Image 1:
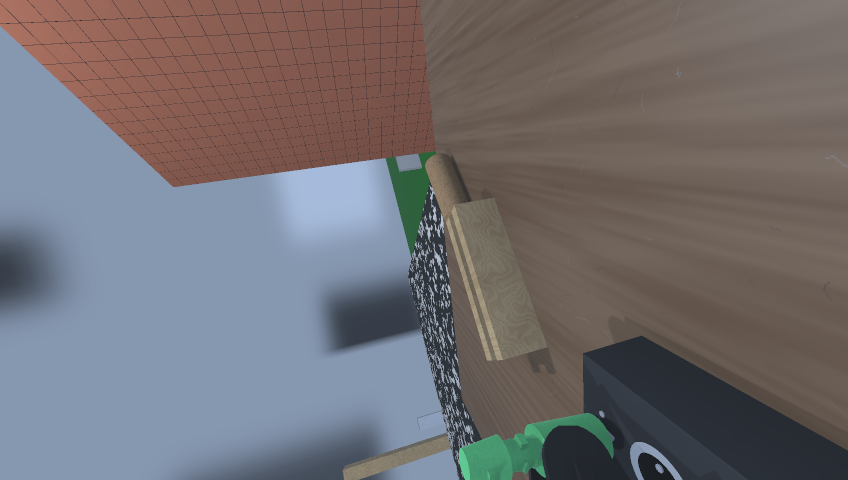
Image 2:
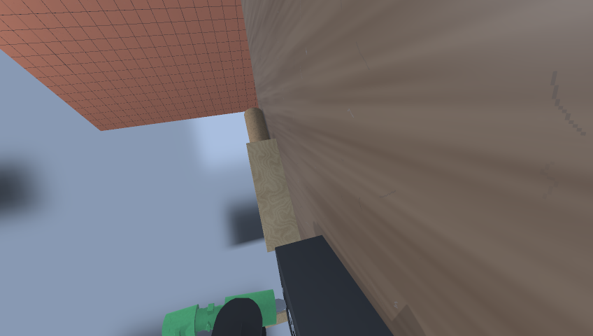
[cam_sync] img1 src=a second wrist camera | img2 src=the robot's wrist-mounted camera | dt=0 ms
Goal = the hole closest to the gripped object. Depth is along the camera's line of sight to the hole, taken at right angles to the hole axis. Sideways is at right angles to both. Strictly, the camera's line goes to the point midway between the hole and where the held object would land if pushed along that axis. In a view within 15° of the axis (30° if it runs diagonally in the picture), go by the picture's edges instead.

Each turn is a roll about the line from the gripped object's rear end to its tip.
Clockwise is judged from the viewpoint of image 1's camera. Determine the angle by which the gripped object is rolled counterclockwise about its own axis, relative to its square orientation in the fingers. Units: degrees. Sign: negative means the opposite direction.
26.1
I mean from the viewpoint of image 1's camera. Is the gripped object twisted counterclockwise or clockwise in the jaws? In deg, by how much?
counterclockwise, 26.1°
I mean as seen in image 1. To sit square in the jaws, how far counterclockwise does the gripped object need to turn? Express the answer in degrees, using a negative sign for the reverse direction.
-26.1
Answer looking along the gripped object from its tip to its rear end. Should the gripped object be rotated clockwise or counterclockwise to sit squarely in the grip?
counterclockwise
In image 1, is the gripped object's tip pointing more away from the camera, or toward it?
away
